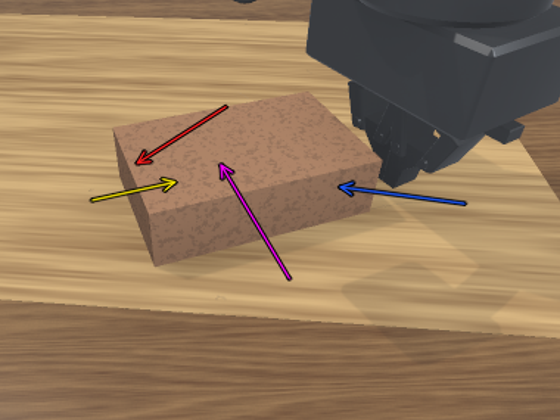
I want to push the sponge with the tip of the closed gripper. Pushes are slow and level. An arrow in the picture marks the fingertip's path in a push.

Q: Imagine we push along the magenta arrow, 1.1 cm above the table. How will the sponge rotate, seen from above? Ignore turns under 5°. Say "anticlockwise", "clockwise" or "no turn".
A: clockwise

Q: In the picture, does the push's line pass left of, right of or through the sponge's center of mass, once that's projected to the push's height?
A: Left of it

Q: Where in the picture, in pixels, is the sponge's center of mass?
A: [240, 169]

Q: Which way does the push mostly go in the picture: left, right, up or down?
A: up

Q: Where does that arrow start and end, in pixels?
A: From [289, 278] to [221, 165]
